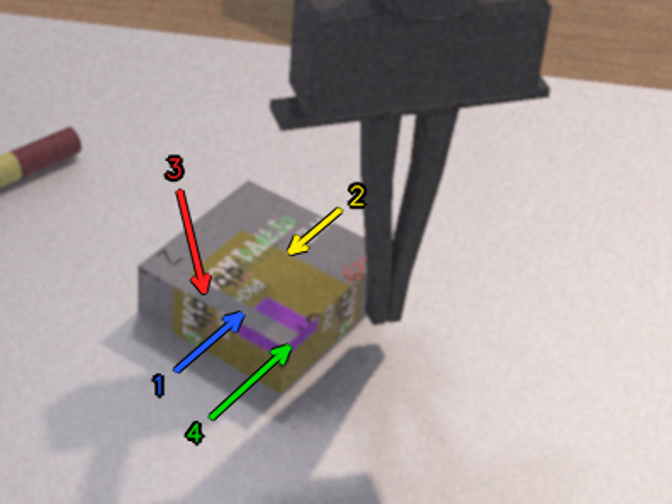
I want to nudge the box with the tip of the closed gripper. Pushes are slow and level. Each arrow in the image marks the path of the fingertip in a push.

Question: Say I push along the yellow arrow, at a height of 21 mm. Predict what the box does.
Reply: It slides along with almost no turn.
